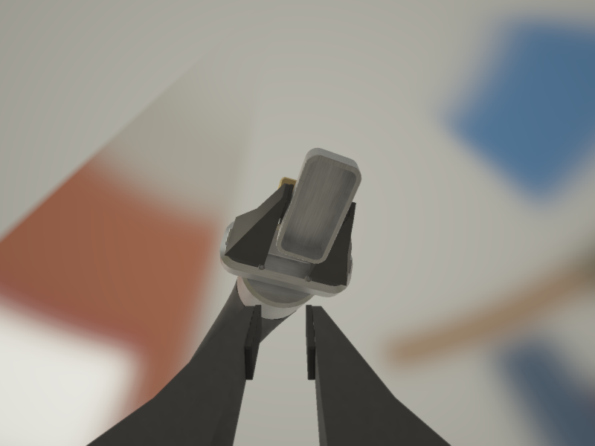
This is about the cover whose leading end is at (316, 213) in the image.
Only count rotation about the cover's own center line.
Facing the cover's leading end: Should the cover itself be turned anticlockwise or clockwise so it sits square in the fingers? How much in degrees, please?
3 degrees anticlockwise
